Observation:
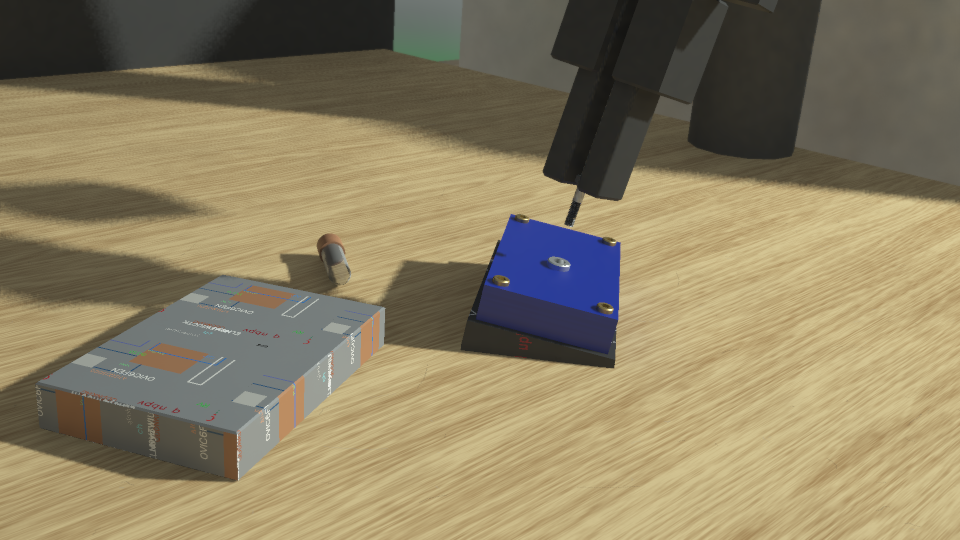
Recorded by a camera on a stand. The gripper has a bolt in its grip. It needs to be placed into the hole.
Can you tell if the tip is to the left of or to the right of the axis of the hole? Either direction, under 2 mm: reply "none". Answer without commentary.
none
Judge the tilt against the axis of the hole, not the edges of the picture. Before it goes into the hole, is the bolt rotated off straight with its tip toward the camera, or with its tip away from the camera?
It's rotated with its tip toward the camera.
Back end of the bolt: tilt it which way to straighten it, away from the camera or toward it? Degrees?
Toward the camera, 9°
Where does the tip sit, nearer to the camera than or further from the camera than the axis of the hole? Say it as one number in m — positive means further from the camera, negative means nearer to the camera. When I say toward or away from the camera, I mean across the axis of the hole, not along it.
-0.001
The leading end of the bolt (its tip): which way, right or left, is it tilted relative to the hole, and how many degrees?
Left, 5°
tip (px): [568, 225]
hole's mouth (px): [559, 261]
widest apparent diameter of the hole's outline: 12 px
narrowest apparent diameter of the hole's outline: 4 px
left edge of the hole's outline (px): [553, 259]
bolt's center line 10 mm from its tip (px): [576, 201]
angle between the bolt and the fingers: 0°
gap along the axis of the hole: 0.016 m
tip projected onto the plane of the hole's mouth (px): [558, 261]
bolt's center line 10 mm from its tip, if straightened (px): [574, 201]
